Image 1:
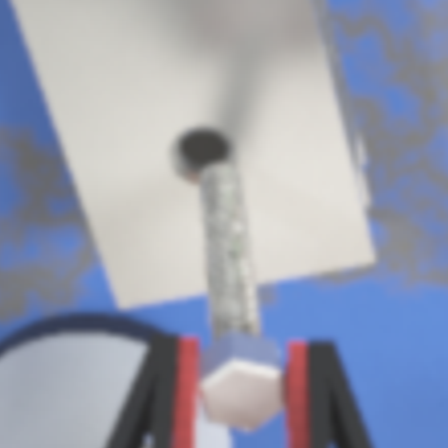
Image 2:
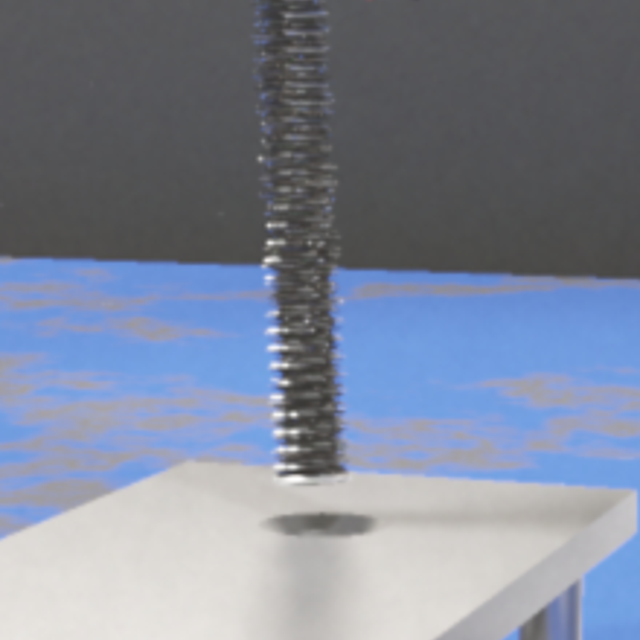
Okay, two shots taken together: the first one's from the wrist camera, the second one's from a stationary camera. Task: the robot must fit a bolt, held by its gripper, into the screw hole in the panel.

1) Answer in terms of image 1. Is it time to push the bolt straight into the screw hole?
Not yet. Tilt the bolt's rear end 5 deg to the left, pivoting on its tip. Shift the bolt 2.6 mm to the left and 2.1 mm nearer to the camera. Then guide it straight in.
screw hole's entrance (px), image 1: [203, 156]
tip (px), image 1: [220, 180]
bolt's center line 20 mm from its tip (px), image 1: [229, 269]
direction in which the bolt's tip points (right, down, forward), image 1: [-0.01, -0.52, 0.85]
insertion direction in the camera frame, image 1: [0.09, -0.49, 0.87]
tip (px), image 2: [312, 482]
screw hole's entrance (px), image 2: [323, 524]
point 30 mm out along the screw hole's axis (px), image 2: [327, 114]
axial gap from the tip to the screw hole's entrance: 2.6 mm
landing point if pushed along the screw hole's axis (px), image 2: [312, 516]
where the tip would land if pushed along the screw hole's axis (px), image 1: [221, 170]

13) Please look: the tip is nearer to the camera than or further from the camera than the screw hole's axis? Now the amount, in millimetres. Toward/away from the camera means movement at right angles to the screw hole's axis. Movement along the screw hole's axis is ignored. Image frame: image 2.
3.2 mm further

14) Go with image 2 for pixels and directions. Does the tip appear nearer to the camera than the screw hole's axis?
no

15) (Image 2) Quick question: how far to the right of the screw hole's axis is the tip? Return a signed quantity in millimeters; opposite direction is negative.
-0.8

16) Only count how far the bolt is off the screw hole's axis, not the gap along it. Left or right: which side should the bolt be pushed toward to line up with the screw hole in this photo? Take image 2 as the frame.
right
